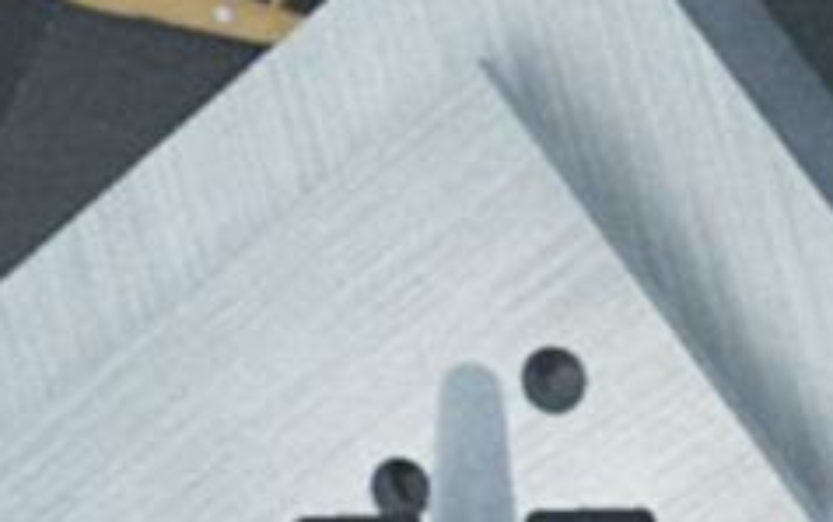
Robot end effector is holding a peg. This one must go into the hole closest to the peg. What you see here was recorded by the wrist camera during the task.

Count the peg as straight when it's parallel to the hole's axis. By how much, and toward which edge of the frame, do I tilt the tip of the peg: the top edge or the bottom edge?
2° toward the bottom edge

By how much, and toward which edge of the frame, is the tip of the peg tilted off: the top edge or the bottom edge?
2° toward the top edge

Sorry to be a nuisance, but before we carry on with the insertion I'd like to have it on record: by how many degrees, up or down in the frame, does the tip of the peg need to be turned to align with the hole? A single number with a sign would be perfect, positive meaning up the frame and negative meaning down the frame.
-2°

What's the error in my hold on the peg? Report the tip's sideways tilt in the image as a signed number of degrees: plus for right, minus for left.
-18°

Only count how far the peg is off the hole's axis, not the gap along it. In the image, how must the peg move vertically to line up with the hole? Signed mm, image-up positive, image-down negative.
-4 mm

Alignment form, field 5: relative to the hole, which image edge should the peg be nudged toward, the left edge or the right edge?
Right edge

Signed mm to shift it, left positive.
-1 mm

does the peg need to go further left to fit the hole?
no
